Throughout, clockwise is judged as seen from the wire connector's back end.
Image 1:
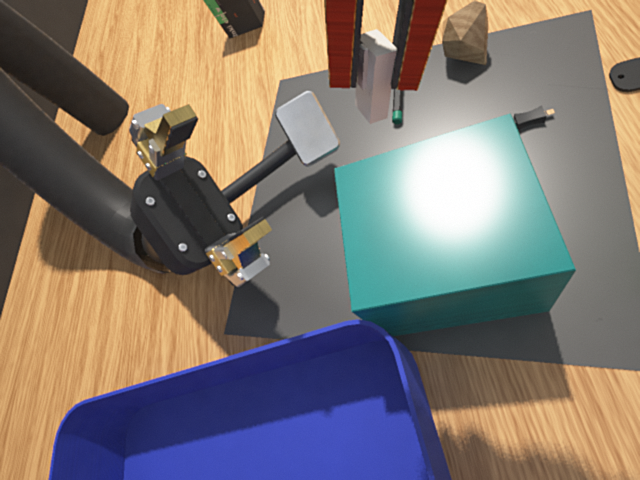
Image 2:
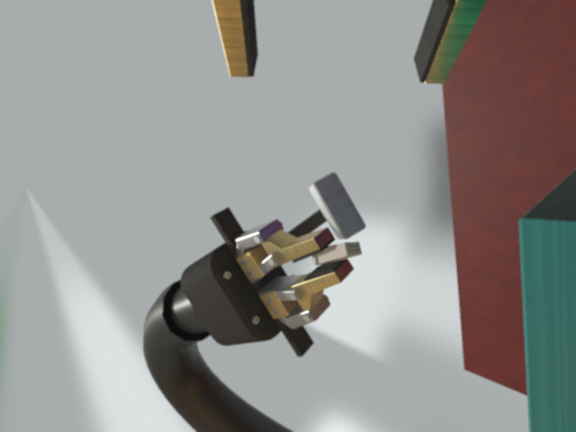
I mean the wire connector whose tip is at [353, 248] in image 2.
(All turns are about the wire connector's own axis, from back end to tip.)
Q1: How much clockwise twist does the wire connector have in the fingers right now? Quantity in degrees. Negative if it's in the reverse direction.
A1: -26

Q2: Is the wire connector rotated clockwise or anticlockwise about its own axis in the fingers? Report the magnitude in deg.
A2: Anticlockwise, 26 degrees
